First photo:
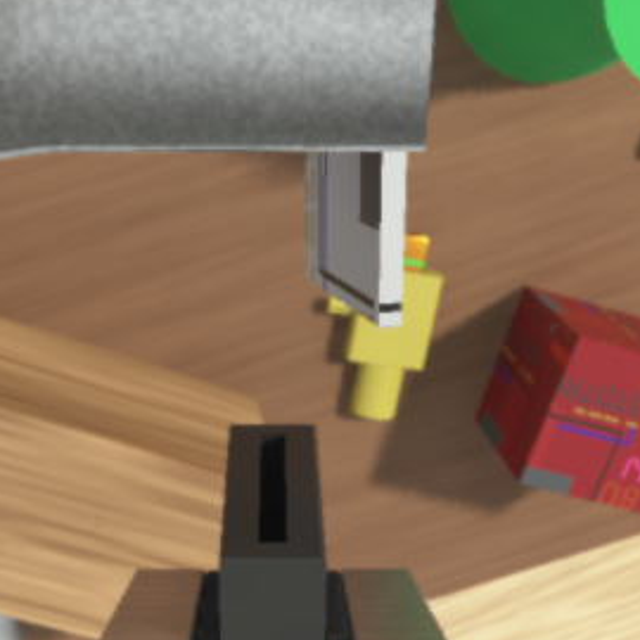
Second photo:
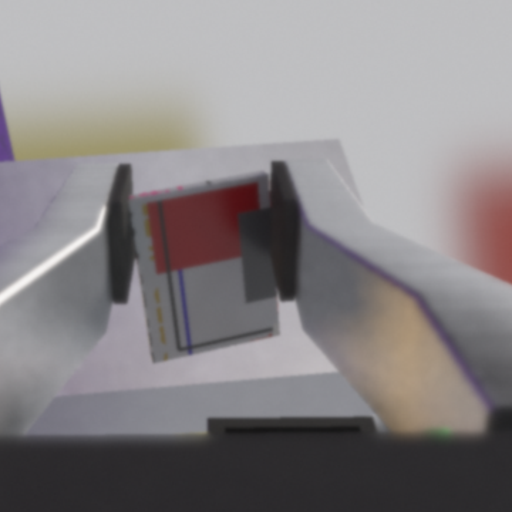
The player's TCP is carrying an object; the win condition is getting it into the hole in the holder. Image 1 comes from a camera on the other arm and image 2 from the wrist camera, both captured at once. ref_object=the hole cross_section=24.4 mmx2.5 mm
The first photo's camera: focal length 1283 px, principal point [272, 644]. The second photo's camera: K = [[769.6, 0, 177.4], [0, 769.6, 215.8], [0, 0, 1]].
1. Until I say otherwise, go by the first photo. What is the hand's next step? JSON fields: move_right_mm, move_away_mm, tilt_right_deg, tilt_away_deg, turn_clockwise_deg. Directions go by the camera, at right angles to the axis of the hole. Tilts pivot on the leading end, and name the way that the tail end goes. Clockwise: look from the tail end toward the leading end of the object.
{"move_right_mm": -7.0, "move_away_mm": -13.7, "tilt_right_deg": 1, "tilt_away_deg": -5, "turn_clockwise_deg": 14}
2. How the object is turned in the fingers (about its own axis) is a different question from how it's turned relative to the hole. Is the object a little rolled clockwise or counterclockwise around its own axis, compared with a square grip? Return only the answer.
Counterclockwise
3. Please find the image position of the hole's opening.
[272, 483]
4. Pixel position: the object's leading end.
[350, 301]
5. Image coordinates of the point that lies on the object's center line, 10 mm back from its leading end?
[351, 192]
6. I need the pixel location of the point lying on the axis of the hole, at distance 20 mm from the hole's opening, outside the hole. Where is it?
[272, 266]
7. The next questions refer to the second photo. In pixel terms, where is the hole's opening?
[292, 431]
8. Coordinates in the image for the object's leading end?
[216, 347]
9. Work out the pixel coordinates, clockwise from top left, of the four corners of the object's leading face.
[150, 358], [276, 330], [280, 335], [153, 364]
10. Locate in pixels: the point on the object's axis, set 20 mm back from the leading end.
[205, 249]
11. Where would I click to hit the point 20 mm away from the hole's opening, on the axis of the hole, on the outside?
[296, 334]
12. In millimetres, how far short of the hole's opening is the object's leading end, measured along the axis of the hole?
13.1 mm
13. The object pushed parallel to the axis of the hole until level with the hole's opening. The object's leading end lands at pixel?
[216, 406]
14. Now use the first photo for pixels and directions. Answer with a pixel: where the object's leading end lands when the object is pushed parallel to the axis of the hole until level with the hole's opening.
[346, 429]
